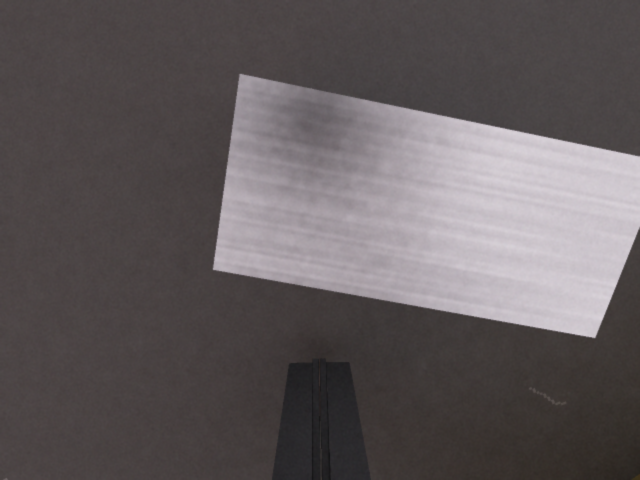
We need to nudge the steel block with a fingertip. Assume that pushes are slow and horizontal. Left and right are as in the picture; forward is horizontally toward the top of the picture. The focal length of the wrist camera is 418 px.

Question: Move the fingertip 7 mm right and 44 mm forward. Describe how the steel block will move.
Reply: It slides, and turns clockwise by about 20° (seen from above).

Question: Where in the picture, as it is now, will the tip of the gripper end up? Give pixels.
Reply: [357, 177]

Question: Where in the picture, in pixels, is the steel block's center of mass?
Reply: [403, 194]

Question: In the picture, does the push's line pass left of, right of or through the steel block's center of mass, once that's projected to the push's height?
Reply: Left of it

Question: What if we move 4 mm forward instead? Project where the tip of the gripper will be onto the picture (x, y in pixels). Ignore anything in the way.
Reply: [319, 366]

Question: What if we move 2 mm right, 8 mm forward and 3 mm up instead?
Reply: [330, 354]
